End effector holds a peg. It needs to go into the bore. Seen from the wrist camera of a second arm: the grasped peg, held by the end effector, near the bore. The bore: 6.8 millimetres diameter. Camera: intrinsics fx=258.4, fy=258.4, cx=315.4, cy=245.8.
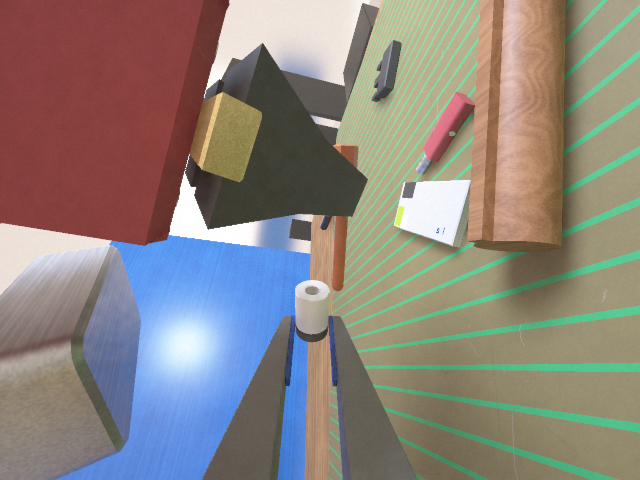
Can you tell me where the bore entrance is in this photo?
(312, 289)
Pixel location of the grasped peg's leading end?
(337, 290)
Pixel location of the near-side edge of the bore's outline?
(311, 294)
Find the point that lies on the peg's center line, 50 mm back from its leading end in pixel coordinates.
(344, 178)
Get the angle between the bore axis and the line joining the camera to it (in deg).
53 degrees
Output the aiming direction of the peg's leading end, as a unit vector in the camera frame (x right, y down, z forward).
[-0.03, 0.95, 0.30]
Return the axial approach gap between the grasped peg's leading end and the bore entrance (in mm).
0.4 mm
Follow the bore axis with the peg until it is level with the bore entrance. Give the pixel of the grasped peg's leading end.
(337, 291)
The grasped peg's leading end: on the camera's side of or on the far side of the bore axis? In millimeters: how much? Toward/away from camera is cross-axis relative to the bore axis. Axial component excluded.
Camera's side, 0.2 mm
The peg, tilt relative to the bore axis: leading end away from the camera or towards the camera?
Towards
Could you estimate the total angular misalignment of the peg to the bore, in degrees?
10 degrees
